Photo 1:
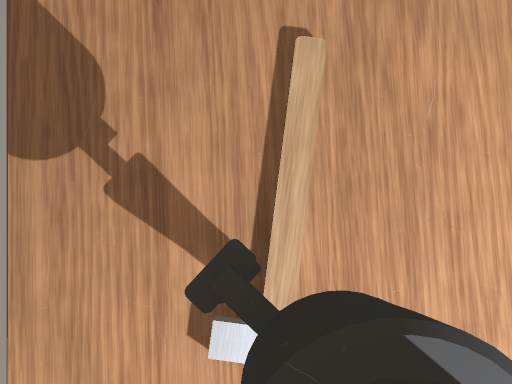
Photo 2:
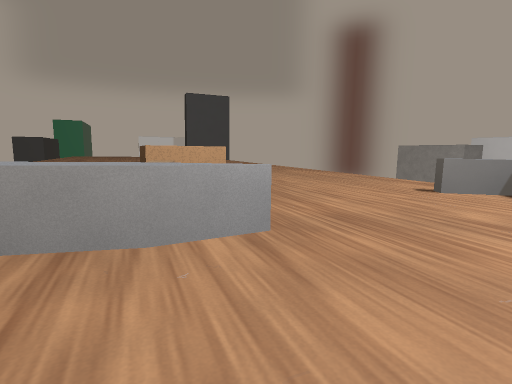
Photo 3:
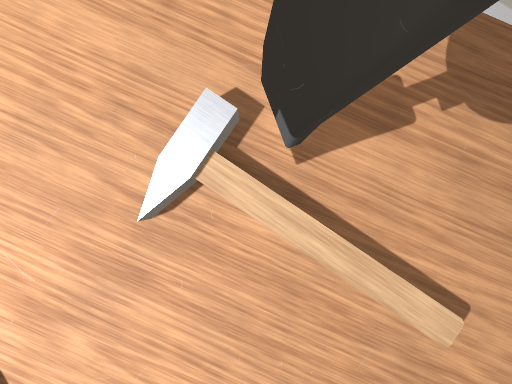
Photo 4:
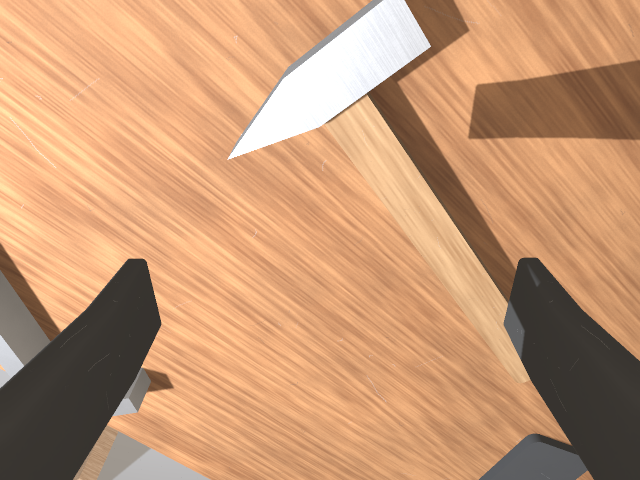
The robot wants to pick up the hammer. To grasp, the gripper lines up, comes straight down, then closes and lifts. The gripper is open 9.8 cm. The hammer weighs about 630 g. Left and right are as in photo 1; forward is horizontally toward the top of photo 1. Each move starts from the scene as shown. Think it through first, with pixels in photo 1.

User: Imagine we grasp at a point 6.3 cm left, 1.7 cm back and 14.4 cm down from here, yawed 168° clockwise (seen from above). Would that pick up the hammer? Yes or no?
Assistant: Open fingertips: (164, 303) and (269, 369)
Their height above the table: 0.8 cm
Way in: a finger hits the hammer at (282, 368).
Answer: No

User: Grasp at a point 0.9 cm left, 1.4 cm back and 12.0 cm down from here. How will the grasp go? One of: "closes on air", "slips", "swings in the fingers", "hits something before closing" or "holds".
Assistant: Open fingertips: (238, 291) and (334, 382)
Their height above the table: 3.3 cm
Way in: clear.
Between the pads: nothing. They close 0.4 cm short of it.
Answer: closes on air
